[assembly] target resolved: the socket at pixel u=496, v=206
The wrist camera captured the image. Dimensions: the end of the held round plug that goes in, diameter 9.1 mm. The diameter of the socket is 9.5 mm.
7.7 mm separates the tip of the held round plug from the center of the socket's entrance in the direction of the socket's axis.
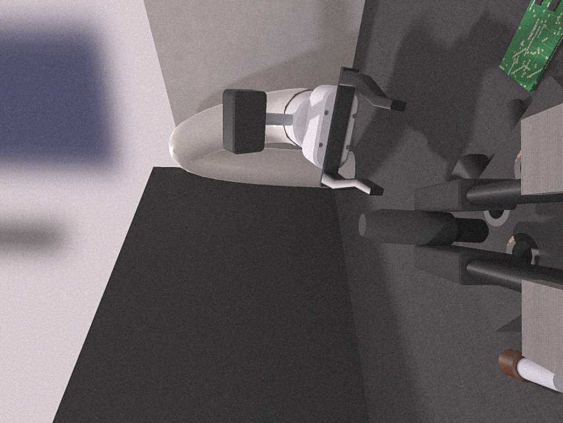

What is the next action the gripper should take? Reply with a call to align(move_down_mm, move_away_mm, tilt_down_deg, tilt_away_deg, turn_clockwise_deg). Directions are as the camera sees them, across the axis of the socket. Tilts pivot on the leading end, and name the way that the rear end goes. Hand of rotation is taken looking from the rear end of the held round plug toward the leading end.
align(-9.3, 4.2, 2, 3, 0)

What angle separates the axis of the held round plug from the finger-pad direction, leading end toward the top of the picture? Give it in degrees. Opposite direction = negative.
-3

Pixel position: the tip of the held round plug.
x=483, y=231

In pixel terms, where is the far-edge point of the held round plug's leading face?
x=477, y=230

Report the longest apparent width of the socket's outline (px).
24

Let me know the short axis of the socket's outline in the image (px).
16

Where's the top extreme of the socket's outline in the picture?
x=496, y=194

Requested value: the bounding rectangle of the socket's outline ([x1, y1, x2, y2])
[488, 194, 504, 219]

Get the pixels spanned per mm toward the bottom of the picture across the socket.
2.6

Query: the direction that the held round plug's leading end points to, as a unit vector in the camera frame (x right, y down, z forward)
[1.00, 0.05, 0.05]

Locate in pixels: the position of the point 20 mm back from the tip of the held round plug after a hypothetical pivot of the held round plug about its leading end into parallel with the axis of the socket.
x=429, y=230

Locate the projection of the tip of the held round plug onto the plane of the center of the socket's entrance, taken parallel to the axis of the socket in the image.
x=503, y=231

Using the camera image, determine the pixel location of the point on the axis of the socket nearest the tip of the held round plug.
x=476, y=206
